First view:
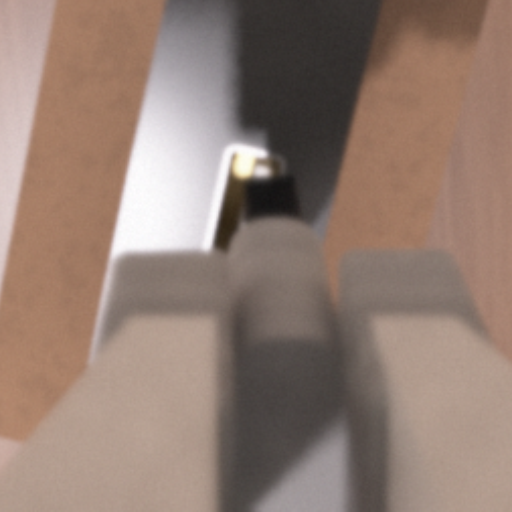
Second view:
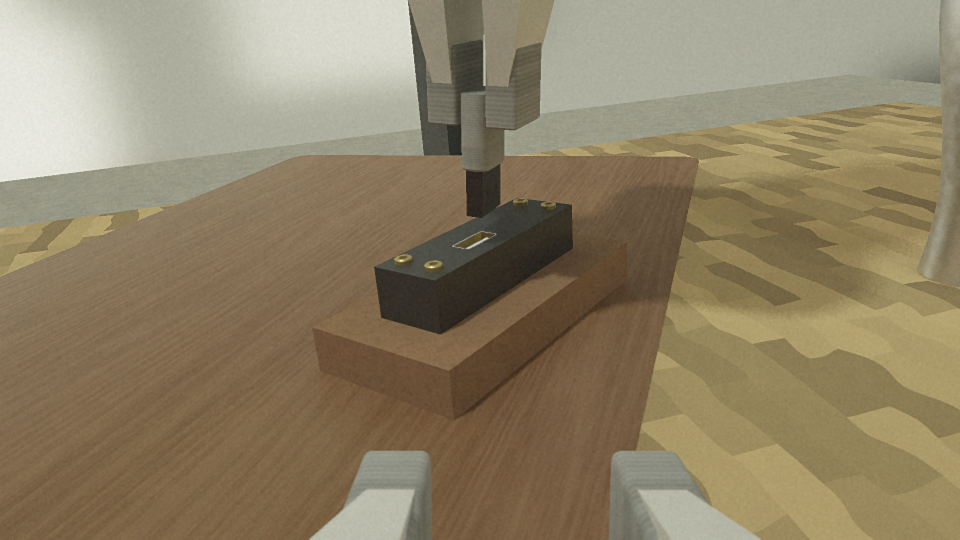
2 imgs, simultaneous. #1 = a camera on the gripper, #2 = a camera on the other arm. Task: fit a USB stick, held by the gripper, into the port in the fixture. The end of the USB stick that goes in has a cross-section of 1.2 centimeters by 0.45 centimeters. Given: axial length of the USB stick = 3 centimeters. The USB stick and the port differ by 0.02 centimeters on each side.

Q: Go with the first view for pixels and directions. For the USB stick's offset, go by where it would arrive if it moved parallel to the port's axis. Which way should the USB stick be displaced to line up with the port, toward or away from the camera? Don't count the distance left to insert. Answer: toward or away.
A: away
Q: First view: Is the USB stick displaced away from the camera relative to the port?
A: No
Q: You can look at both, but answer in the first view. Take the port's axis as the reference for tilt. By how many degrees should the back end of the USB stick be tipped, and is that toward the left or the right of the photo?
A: 4°, toward the left.
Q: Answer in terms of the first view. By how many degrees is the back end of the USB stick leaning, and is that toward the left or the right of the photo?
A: 4°, toward the right.
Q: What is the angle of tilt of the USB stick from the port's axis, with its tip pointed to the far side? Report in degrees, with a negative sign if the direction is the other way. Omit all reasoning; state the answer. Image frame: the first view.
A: 0
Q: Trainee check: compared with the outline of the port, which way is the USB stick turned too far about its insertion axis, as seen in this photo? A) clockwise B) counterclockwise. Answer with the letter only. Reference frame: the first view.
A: B
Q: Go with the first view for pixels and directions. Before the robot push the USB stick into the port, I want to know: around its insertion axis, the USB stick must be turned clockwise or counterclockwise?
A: Clockwise
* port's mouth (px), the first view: [242, 215]
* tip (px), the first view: [268, 238]
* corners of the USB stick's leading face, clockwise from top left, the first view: [243, 173], [295, 173], [293, 302], [243, 302]
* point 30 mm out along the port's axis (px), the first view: [222, 388]
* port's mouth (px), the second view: [474, 240]
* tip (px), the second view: [483, 210]
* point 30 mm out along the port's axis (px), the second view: [465, 125]
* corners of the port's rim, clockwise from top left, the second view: [452, 246], [481, 231], [496, 234], [468, 249]
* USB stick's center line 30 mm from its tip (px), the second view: [482, 91]
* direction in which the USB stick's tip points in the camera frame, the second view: [0.01, 0.92, 0.39]
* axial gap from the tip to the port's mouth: 7.9 mm
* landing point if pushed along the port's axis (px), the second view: [486, 239]
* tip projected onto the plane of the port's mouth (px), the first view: [271, 203]
